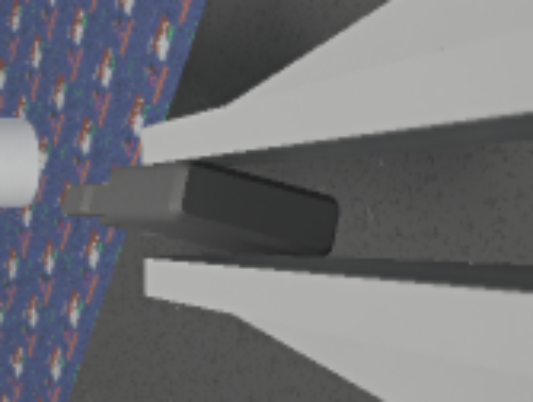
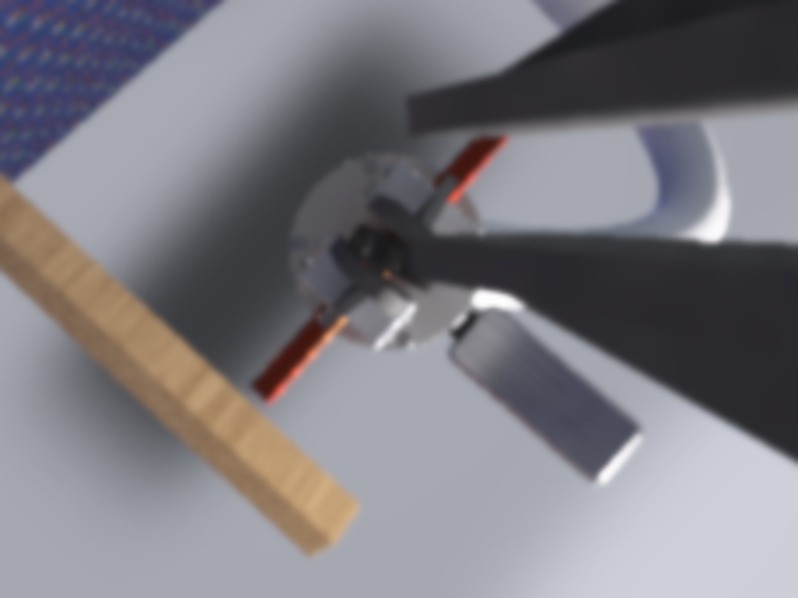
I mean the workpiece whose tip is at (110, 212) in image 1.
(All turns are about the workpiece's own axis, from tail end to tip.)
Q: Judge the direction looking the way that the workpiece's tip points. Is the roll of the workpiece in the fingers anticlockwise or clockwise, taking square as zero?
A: Clockwise
